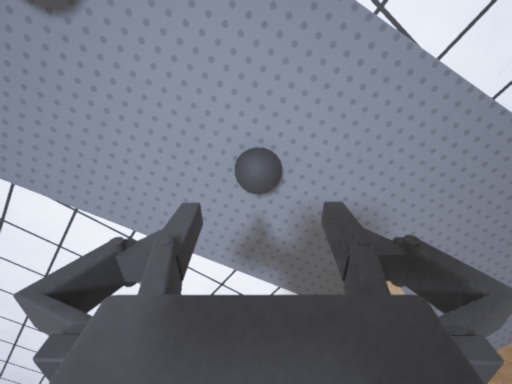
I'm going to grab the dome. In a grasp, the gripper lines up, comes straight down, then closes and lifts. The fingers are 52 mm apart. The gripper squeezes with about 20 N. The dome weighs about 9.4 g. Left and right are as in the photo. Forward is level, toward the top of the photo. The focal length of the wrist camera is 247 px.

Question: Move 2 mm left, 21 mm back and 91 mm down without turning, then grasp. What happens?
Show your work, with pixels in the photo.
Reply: Open fingertips: [226, 173] and [291, 172]
Their height above the table: 5 mm
Way in: clear.
The fingers overlap it by 14 mm from their tips.
Width at the pads: 37 mm
Once gripped, the pads press on it about 15° from head-on.
Weight: about 9.4 g
Center of mass: [258, 174], 0 mm horizontally from the middle of where it's gripped
The pads can hold that.
Answer: It's held firmly, and lifts cleanly.

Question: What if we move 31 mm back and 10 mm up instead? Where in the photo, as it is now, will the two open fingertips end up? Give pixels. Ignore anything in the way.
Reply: [204, 283] and [318, 283]

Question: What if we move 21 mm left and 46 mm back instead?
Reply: [170, 287] and [269, 287]

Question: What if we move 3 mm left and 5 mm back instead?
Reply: [196, 222] and [314, 221]

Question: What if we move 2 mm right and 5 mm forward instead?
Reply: [206, 205] and [329, 203]

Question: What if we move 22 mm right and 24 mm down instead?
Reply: [254, 188] and [354, 187]

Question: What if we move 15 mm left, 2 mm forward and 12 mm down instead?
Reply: [176, 195] and [286, 194]

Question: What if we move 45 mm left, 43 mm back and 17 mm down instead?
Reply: [137, 259] and [226, 259]

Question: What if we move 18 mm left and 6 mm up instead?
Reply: [154, 221] and [280, 220]
